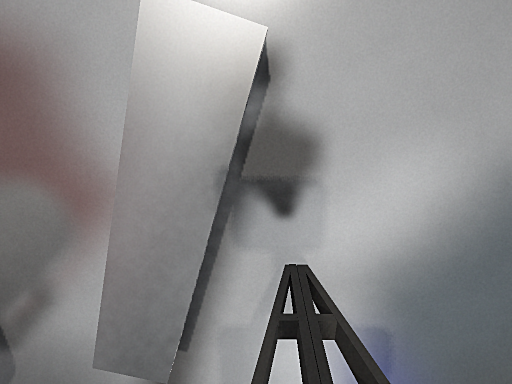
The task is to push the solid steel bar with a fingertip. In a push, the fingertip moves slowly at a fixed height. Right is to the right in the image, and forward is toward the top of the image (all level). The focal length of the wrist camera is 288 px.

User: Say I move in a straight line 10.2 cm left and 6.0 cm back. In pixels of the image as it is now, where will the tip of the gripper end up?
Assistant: (80, 369)

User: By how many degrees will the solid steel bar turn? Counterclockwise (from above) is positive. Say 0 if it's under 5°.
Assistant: -21

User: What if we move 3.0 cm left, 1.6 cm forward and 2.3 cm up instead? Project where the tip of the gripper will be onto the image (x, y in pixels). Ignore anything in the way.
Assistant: (210, 273)
